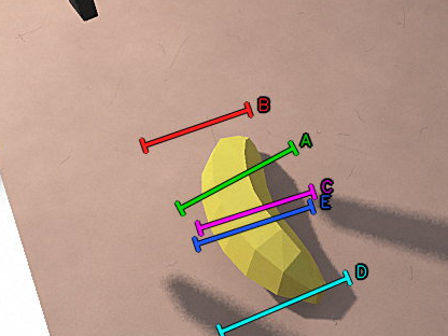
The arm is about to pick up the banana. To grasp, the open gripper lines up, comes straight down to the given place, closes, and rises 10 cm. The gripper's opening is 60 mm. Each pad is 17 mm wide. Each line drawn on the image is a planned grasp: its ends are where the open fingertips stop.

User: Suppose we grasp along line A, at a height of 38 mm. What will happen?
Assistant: The fingers miss it, and close on air.
